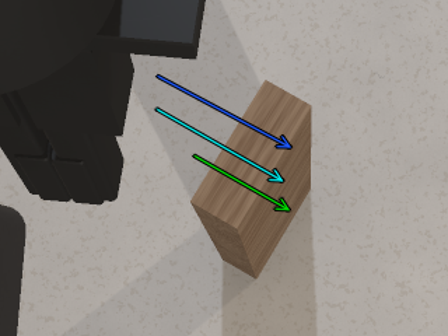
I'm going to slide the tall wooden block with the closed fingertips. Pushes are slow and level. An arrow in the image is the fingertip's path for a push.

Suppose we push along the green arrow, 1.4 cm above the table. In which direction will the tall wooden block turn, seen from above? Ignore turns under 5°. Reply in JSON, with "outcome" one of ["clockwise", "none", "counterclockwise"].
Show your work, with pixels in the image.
The push goes from [194, 155] to [288, 209].
In the image, it goes mostly right.
The center of mass is at [260, 194]. Projected to the push's height, it's at [265, 216].
The push's line passes above the center of mass.
Pushing right, above the center of mass, turns it clockwise.
Answer: {"outcome": "clockwise"}
